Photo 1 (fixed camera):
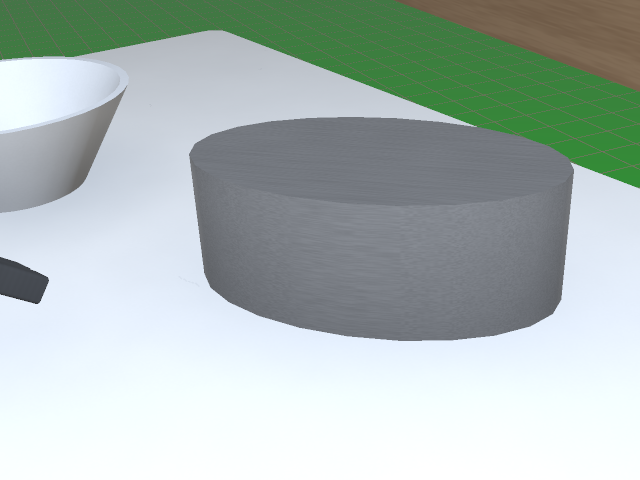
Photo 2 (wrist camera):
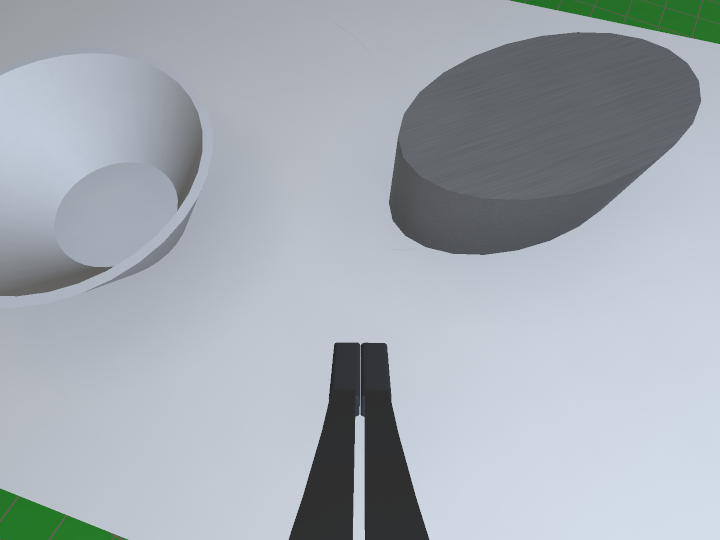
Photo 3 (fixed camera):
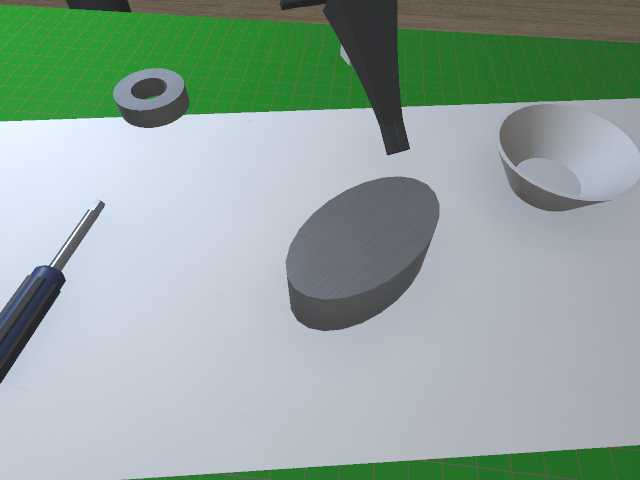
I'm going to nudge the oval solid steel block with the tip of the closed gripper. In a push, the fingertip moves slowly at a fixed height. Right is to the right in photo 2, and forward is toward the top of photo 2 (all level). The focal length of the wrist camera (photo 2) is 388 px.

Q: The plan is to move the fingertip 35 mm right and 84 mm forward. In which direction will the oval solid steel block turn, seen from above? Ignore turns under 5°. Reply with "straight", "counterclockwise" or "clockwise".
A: clockwise
